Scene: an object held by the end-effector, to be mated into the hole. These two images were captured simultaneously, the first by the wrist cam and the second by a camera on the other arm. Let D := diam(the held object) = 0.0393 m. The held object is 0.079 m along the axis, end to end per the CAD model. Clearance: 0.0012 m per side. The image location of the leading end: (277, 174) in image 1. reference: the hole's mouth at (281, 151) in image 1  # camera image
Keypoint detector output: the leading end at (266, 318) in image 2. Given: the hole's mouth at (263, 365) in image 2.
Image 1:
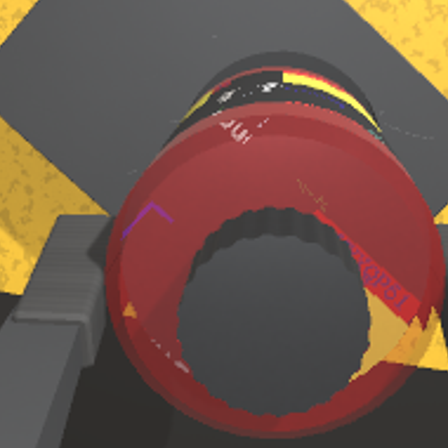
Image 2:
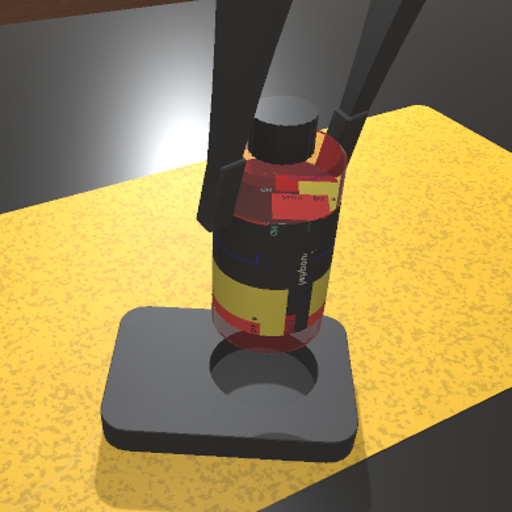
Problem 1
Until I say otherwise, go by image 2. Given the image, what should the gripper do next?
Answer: It's lined up and straight, so slide it straight in.
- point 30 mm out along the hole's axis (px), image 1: (280, 183)
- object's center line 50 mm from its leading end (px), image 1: (275, 249)
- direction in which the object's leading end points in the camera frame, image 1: [-0.01, -0.23, 0.97]
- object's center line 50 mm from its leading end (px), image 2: (276, 198)
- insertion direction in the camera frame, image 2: [-0.01, 0.75, 0.66]
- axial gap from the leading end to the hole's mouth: 24.3 mm
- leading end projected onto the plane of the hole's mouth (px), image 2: (261, 366)
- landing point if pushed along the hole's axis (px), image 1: (278, 149)
